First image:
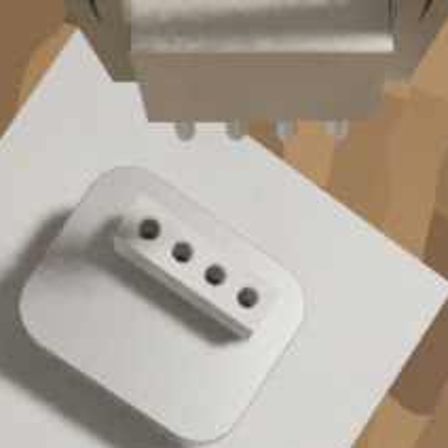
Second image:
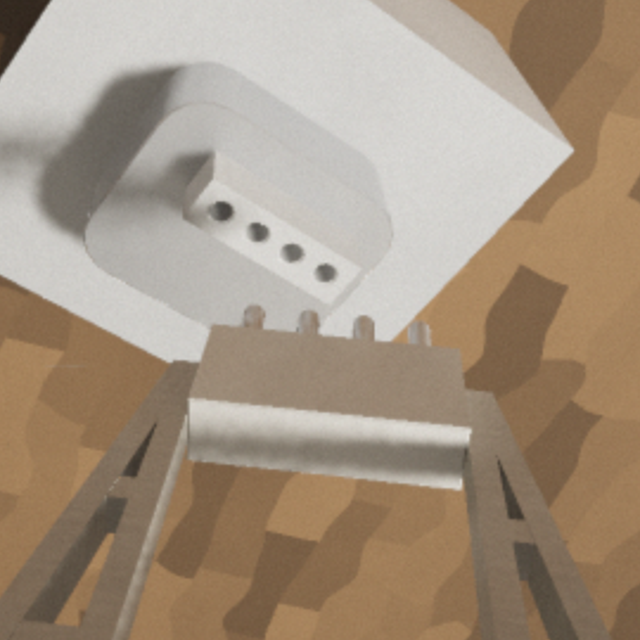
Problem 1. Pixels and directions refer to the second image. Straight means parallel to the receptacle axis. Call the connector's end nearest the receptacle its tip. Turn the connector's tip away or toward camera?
toward

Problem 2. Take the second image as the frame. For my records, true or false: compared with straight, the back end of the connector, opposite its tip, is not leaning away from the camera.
True

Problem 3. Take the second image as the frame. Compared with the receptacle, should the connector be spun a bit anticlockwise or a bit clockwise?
clockwise

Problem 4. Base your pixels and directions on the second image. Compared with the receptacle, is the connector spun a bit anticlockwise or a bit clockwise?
anticlockwise

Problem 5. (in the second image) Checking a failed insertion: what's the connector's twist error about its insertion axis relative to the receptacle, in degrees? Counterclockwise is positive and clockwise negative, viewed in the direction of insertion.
33°

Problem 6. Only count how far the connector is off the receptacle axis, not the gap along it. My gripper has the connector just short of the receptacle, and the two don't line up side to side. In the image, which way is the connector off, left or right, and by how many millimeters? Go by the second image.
Right, 9.2 mm

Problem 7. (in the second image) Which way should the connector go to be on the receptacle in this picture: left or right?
left

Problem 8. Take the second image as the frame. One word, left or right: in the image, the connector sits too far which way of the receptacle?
right

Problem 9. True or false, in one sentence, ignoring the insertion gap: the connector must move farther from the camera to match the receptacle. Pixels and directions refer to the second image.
True, it must move farther from the camera.

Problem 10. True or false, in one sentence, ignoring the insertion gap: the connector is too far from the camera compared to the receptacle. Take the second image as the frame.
False, it is not too far from the camera.

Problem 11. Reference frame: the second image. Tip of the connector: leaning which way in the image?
Right

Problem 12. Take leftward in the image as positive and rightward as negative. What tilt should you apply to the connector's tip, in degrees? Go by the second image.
7°
